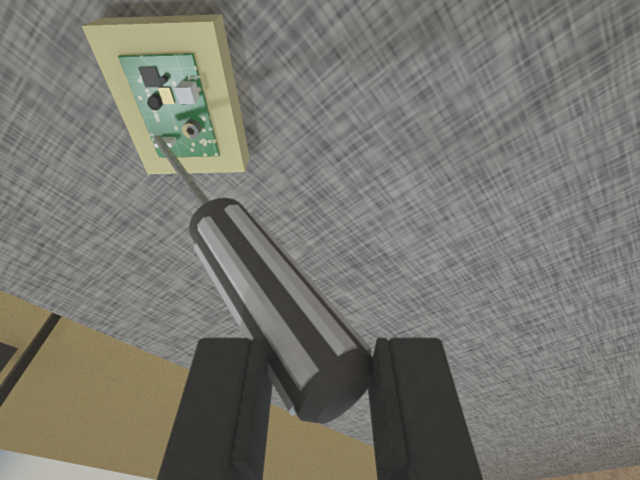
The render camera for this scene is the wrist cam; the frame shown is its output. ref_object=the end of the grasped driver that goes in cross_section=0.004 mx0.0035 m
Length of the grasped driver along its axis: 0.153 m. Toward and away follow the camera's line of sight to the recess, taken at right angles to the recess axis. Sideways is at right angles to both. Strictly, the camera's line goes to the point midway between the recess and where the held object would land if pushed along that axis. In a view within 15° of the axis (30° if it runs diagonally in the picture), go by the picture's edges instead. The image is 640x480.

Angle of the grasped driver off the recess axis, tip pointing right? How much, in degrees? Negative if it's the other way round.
-24
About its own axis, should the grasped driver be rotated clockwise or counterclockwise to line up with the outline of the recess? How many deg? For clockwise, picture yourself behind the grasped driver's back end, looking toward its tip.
Unclear from this view: probably between 6° clockwise and 30° counterclockwise. A closer look or another angle would help.
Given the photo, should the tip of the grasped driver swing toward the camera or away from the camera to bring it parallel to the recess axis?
toward
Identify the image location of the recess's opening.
(190, 131)
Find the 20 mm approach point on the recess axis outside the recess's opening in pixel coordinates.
(178, 149)
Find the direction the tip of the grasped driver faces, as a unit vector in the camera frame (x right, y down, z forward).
[-0.57, -0.56, 0.60]
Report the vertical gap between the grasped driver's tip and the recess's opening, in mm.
9.0
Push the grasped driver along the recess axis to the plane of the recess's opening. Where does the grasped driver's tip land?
(164, 130)
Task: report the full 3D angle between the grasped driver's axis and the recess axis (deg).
35
